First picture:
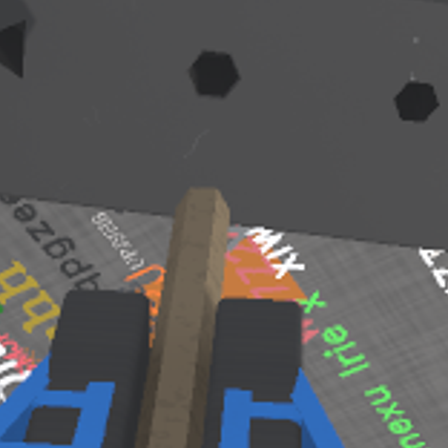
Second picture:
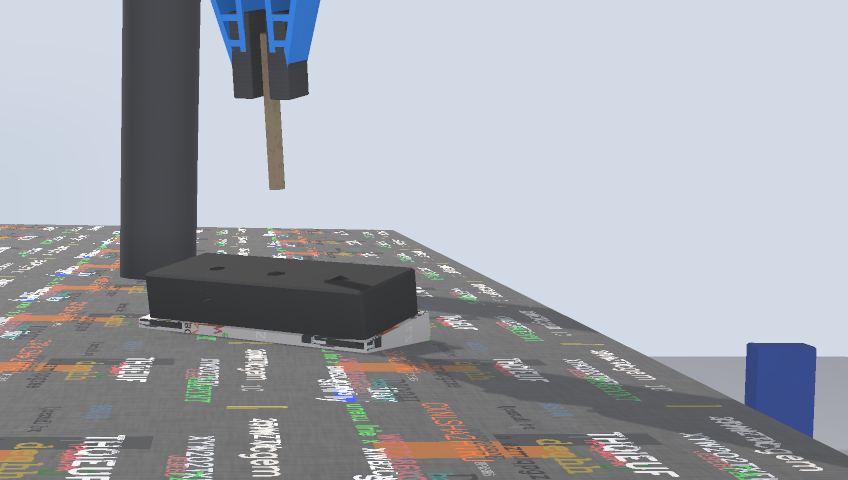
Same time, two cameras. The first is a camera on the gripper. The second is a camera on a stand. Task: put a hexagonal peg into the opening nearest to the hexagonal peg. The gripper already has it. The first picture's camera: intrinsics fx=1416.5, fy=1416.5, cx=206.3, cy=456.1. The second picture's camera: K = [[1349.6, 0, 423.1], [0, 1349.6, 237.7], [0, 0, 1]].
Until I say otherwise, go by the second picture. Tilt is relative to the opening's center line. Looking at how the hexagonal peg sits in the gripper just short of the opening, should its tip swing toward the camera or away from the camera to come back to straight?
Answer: Its tip should swing 2.0° toward the camera.
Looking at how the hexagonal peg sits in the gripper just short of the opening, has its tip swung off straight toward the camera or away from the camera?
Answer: Its tip has swung 2.0° away from the camera.
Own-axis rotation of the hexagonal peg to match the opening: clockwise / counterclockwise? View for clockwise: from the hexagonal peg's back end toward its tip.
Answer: Clockwise
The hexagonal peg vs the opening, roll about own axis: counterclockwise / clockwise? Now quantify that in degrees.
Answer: Counterclockwise, 5.9°
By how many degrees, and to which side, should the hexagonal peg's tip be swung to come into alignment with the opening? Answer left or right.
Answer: 1.7 degrees, right
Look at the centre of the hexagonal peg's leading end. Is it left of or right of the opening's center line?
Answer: Right
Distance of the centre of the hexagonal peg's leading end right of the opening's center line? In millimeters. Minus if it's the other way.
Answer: 3.8
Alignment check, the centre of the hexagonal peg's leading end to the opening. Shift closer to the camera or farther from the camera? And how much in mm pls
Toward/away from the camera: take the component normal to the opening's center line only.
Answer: Closer, 4.5 mm
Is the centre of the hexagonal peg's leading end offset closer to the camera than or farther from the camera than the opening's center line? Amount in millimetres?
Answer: Farther, 4.5 mm
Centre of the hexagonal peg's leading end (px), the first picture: (203, 210)
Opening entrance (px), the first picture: (213, 75)
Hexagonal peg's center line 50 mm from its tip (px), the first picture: (177, 390)
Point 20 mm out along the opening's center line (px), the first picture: (211, 122)
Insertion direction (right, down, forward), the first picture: [0.02, -0.60, 0.80]
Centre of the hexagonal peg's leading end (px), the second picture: (277, 188)
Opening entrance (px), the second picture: (276, 273)
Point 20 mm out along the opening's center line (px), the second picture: (272, 231)
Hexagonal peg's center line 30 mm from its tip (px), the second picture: (273, 123)
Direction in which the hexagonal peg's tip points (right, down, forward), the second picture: [0.03, 0.97, 0.24]
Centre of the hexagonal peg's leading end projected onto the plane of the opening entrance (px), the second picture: (284, 270)
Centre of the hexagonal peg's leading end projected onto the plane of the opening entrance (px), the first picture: (207, 107)
